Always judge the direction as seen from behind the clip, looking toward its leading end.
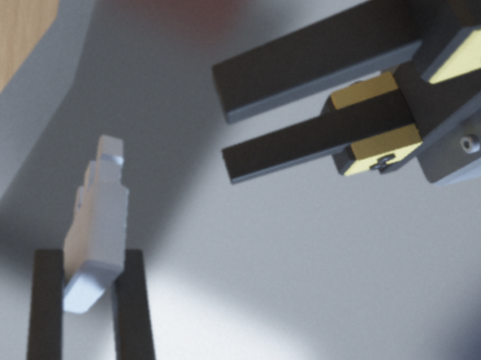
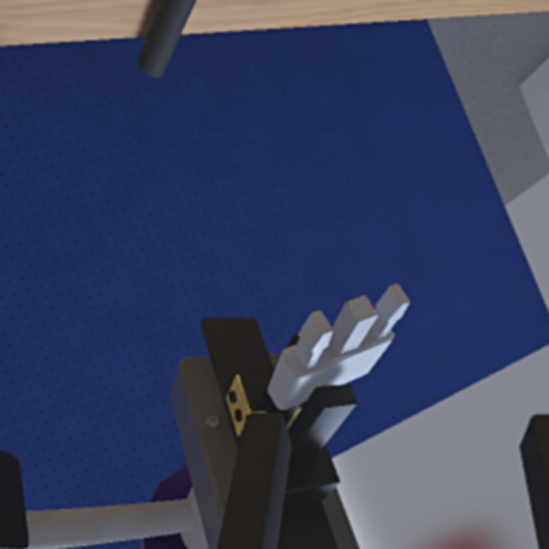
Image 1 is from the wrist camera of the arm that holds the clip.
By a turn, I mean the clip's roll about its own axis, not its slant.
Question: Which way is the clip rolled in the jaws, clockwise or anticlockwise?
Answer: clockwise

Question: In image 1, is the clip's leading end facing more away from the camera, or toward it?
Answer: away
